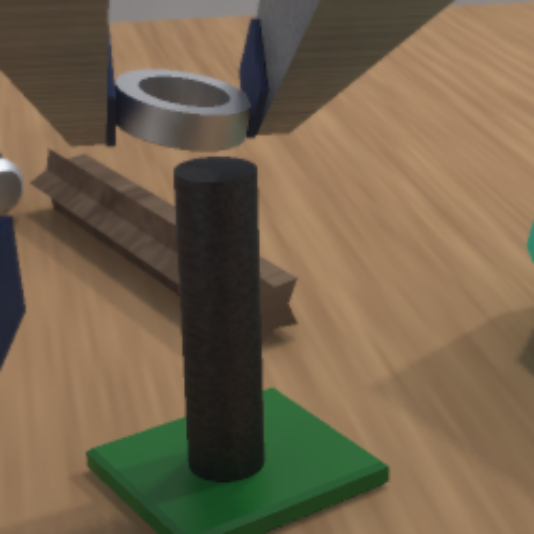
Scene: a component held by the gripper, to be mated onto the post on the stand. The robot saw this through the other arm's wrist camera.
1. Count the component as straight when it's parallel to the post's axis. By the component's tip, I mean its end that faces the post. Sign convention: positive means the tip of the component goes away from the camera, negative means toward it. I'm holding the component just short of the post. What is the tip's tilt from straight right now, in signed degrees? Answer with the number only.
2
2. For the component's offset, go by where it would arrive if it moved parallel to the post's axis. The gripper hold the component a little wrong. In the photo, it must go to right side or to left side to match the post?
Right side
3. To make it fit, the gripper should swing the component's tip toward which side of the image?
Right
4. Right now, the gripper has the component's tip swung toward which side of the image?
Left
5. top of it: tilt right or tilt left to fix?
left
